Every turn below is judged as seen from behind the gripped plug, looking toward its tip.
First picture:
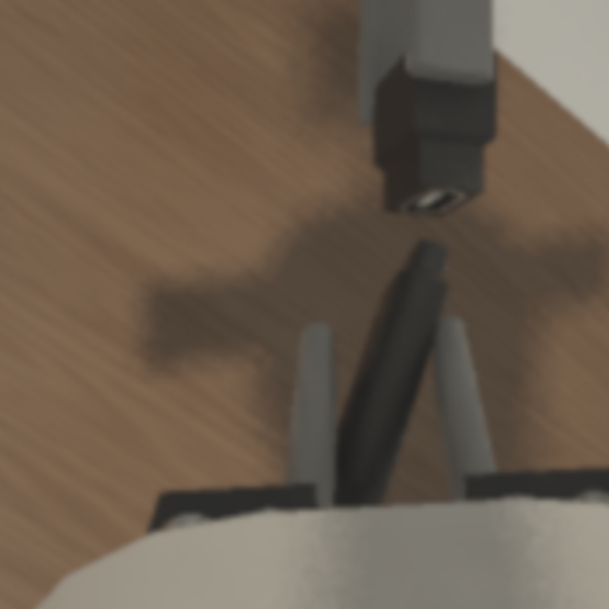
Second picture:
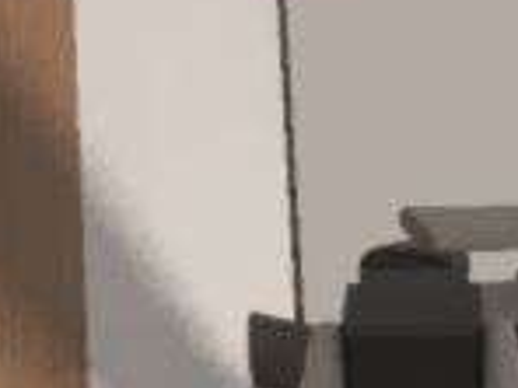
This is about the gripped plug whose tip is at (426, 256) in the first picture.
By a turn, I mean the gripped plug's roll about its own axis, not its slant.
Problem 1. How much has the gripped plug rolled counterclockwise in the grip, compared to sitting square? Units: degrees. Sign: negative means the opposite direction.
-14

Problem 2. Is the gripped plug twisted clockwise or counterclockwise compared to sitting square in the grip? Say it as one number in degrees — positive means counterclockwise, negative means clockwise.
-14

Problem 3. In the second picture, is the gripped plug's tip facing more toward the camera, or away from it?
Toward
